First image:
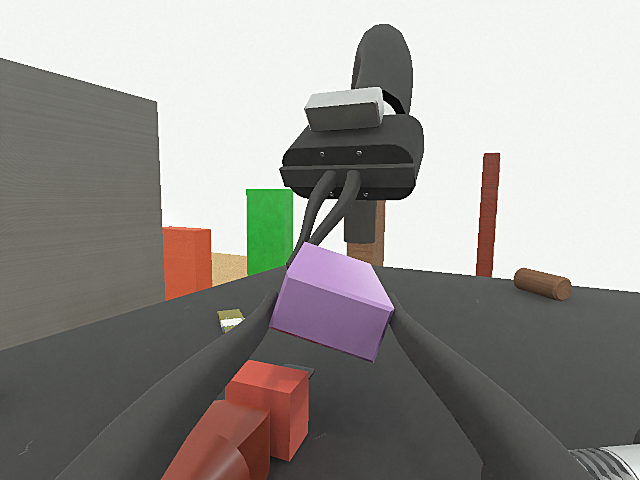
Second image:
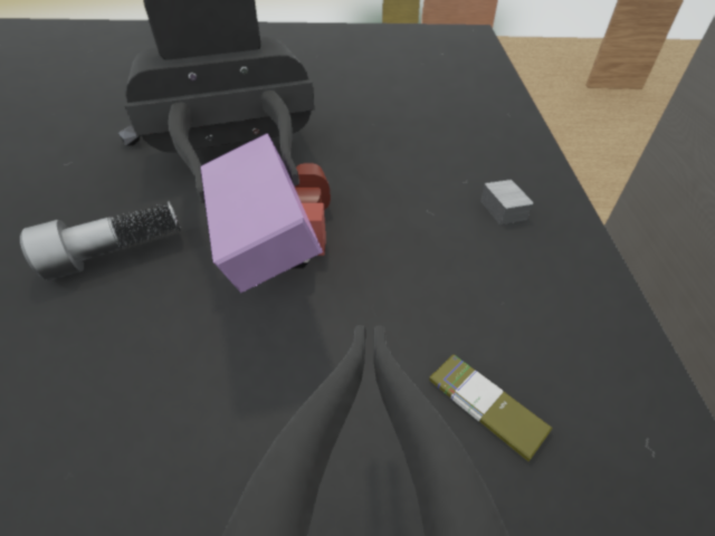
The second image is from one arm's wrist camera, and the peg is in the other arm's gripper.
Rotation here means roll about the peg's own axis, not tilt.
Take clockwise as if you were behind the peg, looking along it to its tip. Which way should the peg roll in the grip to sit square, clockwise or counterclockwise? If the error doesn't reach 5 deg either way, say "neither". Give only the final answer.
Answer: Counterclockwise
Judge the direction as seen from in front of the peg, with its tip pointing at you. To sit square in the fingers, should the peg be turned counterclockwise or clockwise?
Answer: Clockwise
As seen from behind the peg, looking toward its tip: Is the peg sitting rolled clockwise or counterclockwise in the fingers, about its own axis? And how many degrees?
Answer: Clockwise, 18 deg
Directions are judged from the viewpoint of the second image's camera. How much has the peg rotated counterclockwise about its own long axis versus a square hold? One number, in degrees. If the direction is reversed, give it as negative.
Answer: 18
